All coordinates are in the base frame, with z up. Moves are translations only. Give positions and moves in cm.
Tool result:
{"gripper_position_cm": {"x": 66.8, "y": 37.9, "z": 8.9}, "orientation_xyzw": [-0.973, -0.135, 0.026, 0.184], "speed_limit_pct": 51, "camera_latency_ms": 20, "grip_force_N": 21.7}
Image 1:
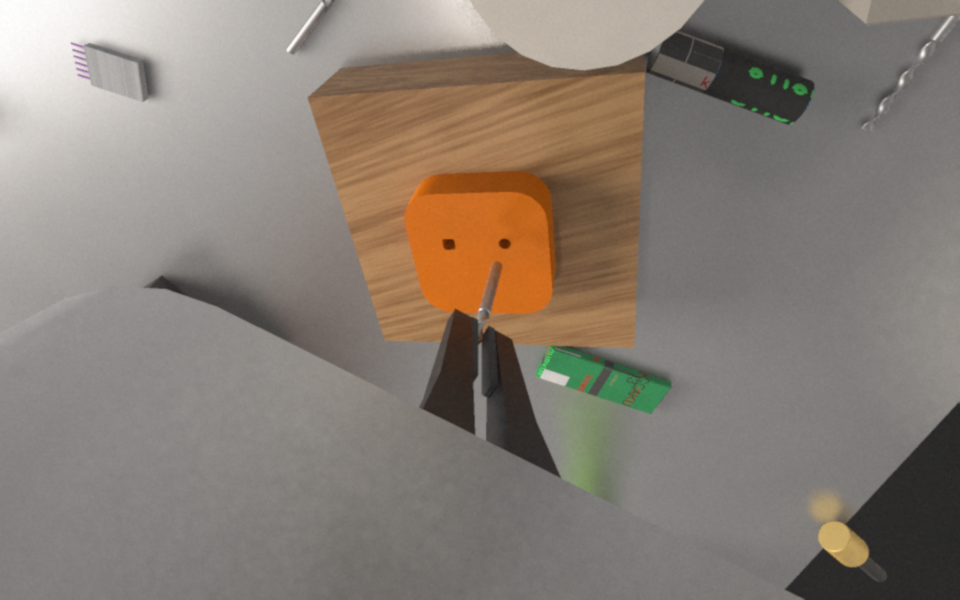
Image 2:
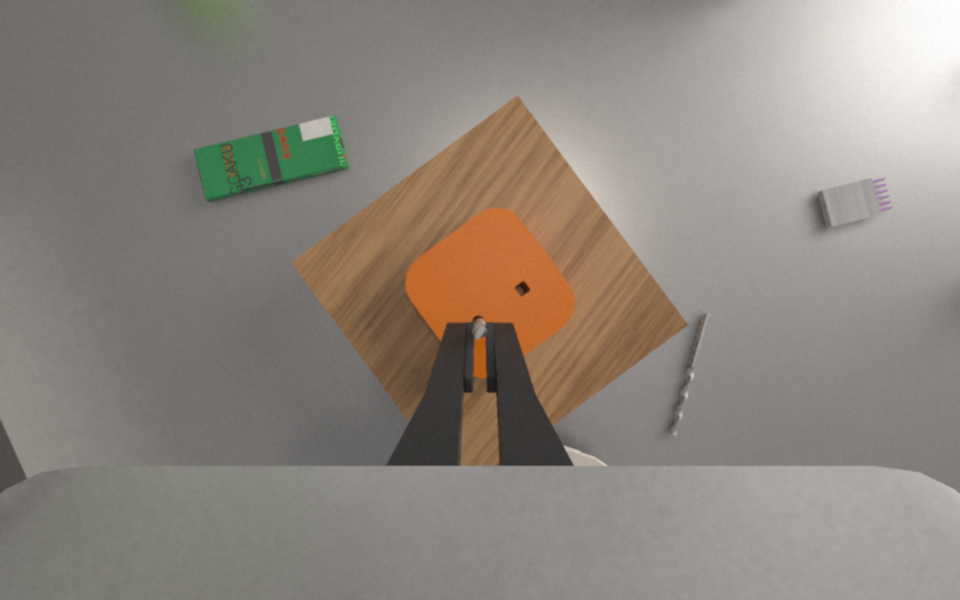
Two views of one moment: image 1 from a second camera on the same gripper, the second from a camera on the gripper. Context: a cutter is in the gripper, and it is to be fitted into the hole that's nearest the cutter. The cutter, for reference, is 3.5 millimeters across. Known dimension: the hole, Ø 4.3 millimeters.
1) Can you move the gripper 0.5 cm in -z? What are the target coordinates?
{"x": 66.8, "y": 37.9, "z": 8.4}
